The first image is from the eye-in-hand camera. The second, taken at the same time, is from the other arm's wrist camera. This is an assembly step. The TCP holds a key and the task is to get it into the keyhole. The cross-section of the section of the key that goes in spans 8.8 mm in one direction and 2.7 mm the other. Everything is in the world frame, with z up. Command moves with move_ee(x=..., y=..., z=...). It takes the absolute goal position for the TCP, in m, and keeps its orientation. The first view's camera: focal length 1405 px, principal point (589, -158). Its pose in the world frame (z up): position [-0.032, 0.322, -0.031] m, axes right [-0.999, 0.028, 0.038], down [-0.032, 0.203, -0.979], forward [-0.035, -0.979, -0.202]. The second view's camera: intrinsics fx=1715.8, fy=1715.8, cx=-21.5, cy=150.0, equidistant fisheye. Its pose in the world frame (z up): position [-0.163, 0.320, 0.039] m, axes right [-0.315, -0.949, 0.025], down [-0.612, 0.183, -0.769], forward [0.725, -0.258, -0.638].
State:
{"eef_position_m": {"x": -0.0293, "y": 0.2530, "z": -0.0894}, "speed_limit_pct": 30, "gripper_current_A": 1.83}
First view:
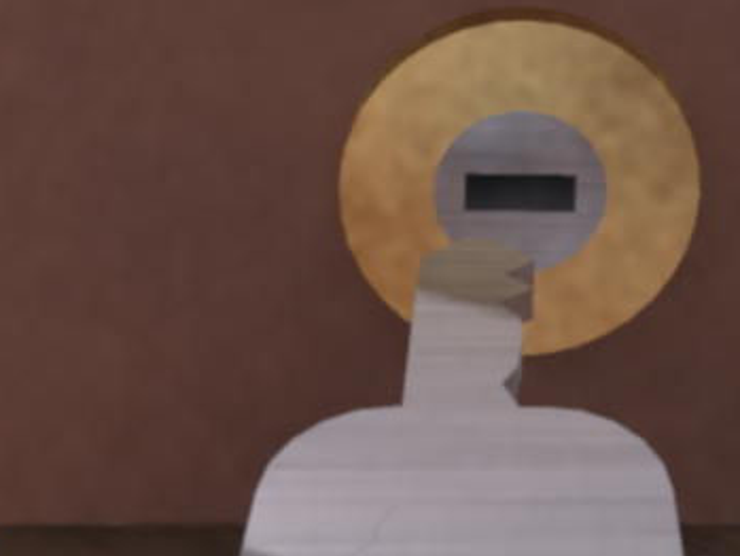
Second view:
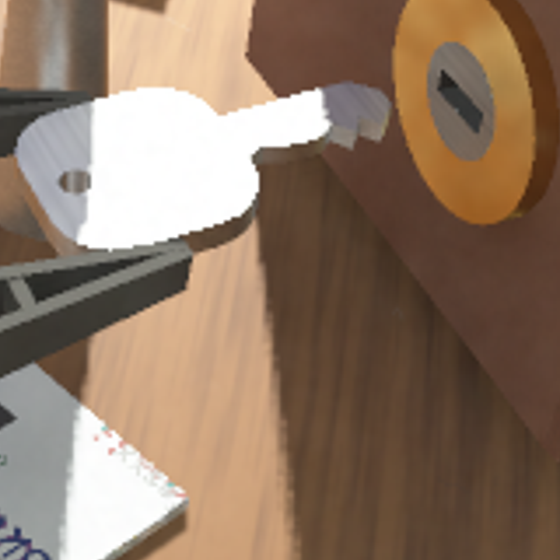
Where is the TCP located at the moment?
{"x": -0.0293, "y": 0.2530, "z": -0.0894}
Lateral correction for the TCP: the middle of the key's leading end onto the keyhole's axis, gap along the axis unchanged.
move_ee(x=-0.0327, y=0.2529, z=-0.0884)
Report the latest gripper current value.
1.83 A
